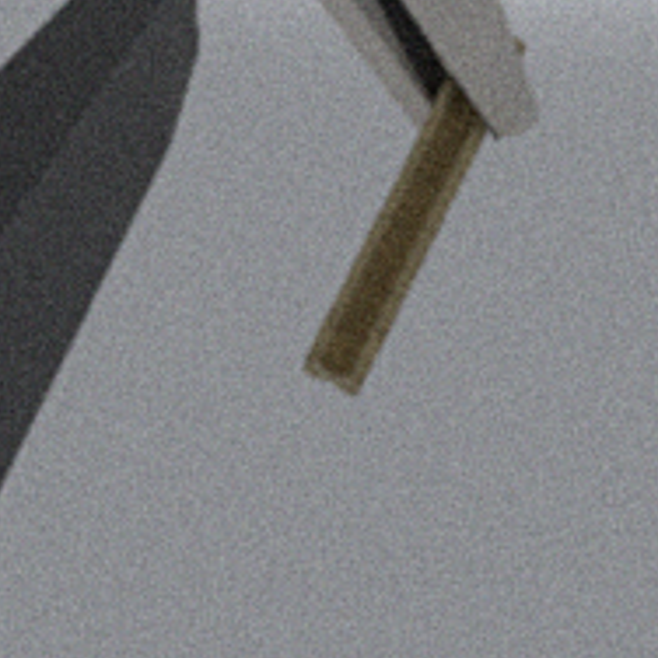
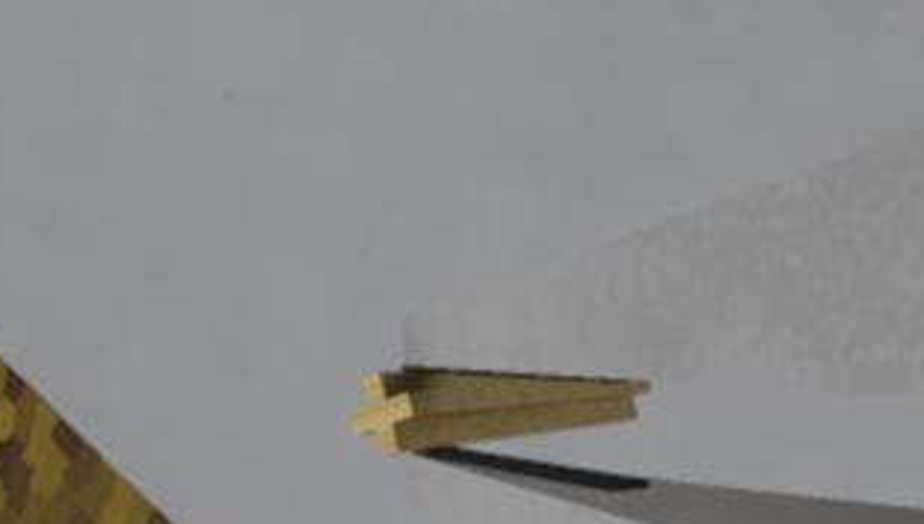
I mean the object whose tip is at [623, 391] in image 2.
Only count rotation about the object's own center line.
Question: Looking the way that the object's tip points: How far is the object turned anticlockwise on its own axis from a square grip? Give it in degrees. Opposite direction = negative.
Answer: 17
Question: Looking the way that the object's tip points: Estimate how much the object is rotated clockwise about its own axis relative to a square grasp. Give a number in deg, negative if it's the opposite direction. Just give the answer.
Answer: -17
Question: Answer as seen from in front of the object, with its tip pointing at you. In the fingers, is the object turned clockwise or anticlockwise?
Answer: clockwise
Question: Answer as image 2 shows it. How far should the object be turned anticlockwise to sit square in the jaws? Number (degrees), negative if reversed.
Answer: -17
